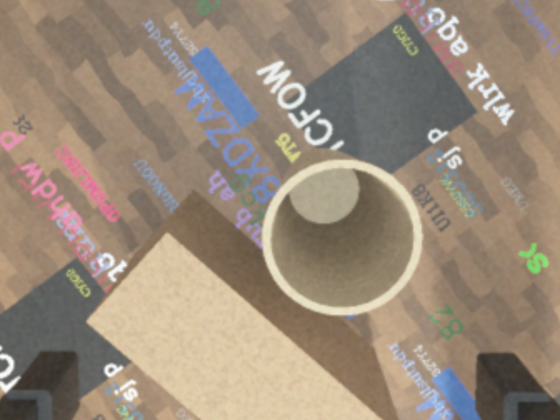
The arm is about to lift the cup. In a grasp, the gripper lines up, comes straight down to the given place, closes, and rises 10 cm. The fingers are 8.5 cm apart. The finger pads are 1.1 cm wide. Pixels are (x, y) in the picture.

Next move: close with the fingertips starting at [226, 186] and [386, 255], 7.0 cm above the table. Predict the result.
A finger hits the cup on the way in.
